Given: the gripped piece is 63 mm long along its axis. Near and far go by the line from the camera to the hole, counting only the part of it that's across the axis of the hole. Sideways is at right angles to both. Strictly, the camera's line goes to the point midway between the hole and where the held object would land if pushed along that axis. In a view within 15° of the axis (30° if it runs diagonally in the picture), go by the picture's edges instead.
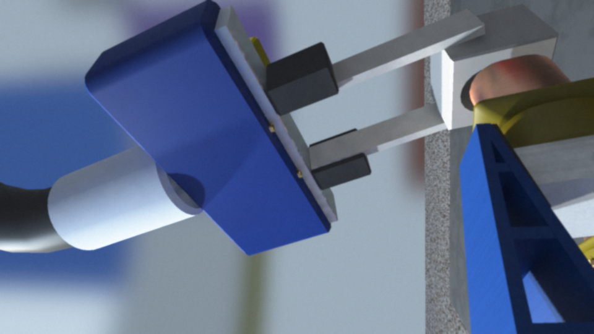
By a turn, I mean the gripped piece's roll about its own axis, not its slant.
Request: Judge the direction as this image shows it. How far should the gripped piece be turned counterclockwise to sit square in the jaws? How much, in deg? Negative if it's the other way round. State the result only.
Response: -15
